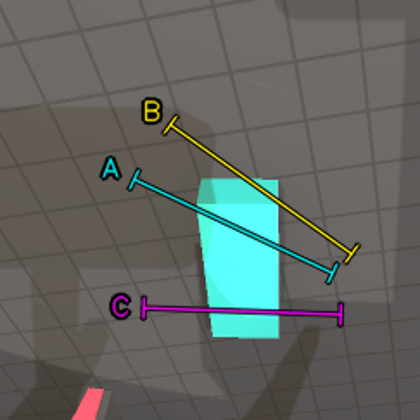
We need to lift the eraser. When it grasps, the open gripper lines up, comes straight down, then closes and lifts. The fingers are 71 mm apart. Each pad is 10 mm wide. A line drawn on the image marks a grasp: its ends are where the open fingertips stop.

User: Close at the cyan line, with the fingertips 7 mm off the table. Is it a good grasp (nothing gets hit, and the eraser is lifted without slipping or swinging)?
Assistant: Yes
